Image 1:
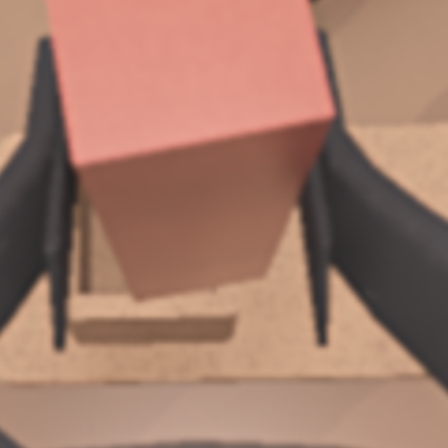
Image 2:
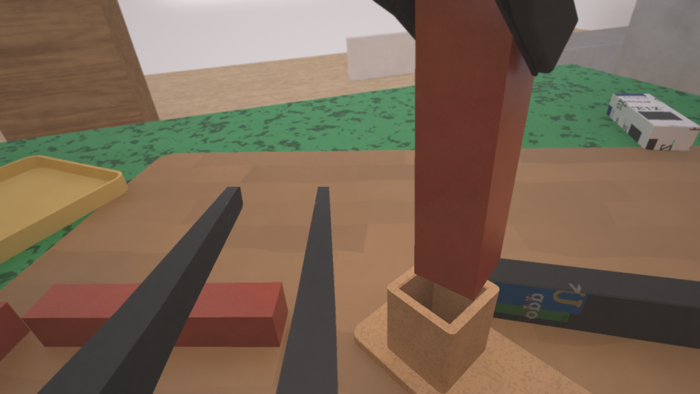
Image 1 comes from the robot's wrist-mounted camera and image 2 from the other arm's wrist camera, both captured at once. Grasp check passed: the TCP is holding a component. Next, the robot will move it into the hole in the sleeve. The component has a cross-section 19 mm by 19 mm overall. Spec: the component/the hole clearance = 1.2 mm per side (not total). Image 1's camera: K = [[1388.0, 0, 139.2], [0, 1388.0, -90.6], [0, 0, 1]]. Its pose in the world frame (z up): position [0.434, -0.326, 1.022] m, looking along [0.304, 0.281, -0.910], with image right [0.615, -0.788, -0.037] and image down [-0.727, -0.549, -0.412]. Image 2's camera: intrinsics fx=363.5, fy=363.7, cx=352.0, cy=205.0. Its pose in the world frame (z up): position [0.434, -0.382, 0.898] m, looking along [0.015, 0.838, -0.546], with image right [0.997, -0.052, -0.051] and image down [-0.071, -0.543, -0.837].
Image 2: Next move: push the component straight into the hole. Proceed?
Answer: No. Swing the component's upper end 2.8° further from the camera, pivoting on its lower end. Turn it 9.4° clockwise, as seen from its upper end. Shift the component 0.37 cm to the left and 0.65 cm further from the camera. Then guide it straight in.

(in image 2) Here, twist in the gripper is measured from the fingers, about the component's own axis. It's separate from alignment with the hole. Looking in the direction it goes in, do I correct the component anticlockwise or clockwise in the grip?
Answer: clockwise

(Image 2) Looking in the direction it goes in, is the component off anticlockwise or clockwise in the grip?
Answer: anticlockwise

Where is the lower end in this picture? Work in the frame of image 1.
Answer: [187, 224]

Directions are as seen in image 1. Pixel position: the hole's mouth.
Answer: [146, 223]

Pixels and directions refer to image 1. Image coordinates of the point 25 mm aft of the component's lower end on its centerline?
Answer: [186, 195]

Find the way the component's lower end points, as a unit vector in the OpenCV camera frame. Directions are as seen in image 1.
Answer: [0.04, 0.36, 0.93]

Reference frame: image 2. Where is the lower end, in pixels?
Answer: [457, 267]

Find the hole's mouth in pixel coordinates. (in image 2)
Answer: [442, 287]

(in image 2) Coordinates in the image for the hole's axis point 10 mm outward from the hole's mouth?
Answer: [445, 266]

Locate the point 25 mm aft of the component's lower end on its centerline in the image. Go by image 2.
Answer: [463, 200]

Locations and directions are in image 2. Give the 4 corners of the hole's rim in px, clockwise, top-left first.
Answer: [399, 287], [436, 258], [486, 287], [449, 323]

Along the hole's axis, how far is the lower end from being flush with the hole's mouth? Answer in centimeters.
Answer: 1.64 cm

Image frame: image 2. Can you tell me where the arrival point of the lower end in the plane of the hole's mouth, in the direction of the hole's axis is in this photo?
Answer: [451, 303]

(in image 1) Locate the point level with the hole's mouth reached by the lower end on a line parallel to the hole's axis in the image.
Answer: [188, 246]

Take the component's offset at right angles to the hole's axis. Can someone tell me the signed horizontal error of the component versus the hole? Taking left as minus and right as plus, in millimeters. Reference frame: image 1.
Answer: +6.6 mm

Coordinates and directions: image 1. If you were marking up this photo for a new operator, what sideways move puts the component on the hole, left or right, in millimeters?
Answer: Left, 6.6 mm

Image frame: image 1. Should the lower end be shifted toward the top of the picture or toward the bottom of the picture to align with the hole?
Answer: up

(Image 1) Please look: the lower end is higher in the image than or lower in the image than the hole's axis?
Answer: lower
